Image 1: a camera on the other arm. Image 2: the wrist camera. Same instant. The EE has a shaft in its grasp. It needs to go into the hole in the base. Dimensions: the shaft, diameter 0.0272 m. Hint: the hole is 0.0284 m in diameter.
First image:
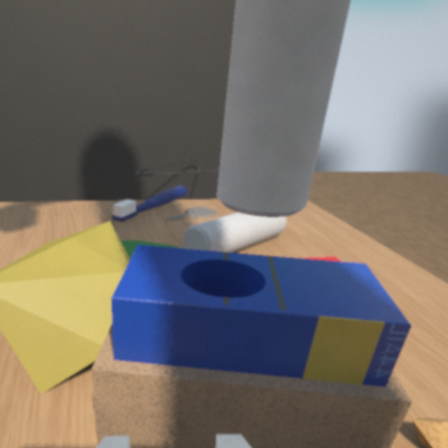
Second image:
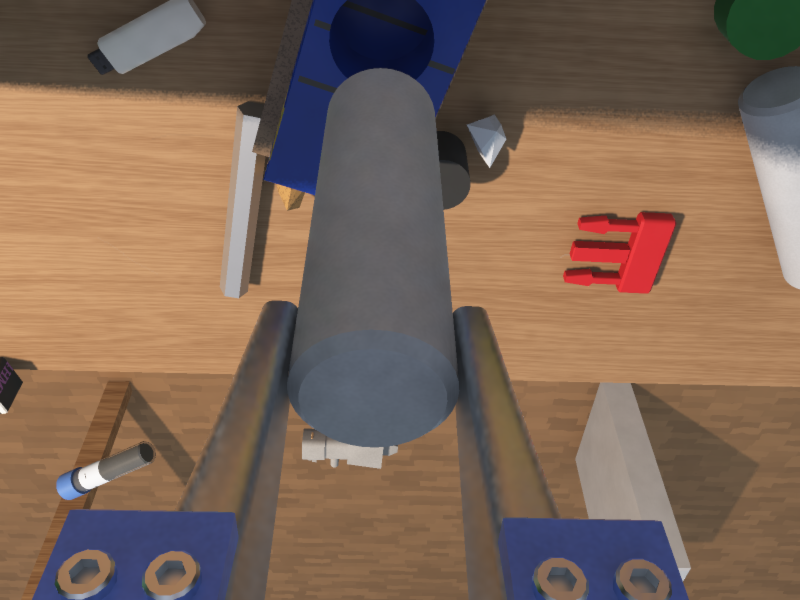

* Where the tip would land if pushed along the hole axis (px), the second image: [382, 76]
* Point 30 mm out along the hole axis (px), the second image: [380, 91]
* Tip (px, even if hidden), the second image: [381, 116]
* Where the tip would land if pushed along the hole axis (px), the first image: [249, 274]
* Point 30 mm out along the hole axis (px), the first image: [233, 185]
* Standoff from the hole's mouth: 23.9 mm
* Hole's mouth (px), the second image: [381, 42]
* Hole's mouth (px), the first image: [223, 276]
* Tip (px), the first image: [260, 205]
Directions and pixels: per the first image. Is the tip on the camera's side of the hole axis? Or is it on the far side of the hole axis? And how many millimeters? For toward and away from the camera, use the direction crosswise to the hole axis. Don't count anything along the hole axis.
4.1 mm to the far side
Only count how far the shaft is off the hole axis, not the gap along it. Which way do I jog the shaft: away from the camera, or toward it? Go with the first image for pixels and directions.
toward
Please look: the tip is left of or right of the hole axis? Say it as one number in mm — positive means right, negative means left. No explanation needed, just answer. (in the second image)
0.5
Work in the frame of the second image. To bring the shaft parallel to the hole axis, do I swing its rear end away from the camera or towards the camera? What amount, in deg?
0°
